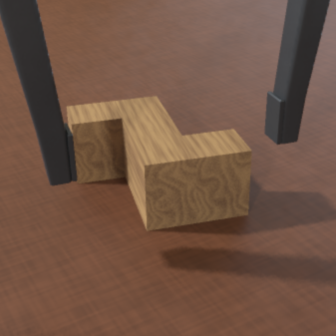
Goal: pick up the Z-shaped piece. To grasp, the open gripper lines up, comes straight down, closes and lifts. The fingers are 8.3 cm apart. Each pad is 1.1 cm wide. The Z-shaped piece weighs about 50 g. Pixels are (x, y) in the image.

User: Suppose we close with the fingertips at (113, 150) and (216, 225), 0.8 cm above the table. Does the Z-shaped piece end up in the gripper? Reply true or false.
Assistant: false
